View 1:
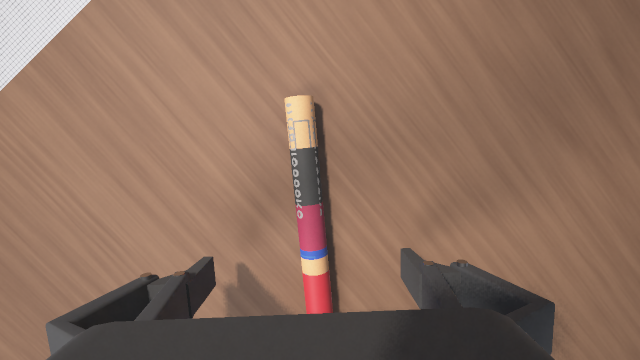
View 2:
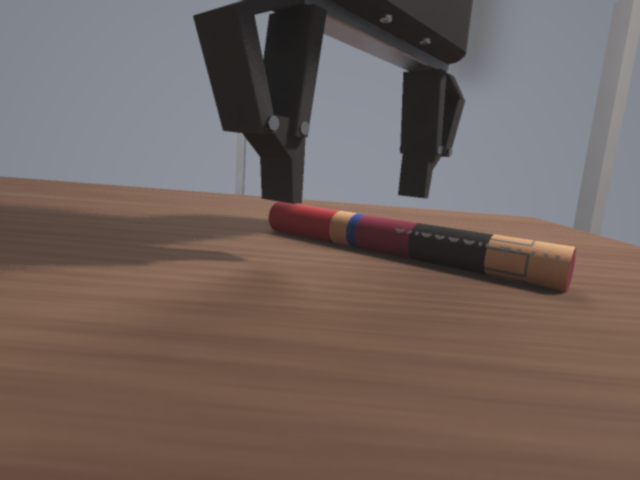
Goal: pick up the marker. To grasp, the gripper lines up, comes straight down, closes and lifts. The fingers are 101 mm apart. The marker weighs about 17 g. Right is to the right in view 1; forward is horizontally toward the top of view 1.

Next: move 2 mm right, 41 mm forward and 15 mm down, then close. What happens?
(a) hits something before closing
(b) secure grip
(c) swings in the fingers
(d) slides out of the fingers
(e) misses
b
